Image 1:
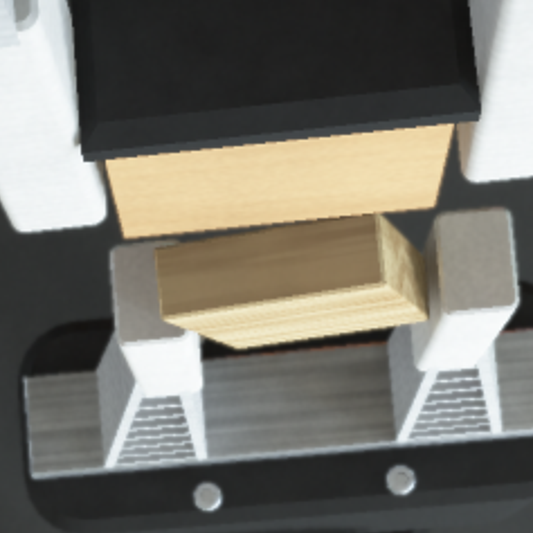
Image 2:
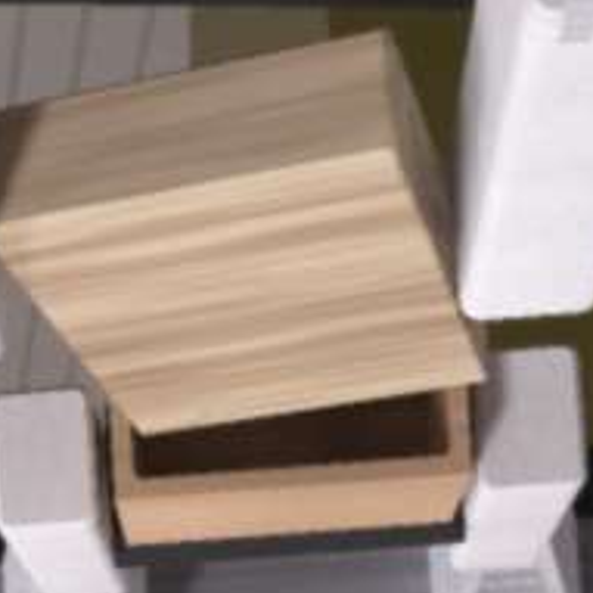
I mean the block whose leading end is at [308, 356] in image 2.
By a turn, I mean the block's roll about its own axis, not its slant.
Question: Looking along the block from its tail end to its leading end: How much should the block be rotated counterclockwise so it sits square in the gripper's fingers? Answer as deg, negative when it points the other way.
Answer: 1

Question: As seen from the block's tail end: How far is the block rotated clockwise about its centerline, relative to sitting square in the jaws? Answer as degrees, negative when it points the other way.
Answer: 1
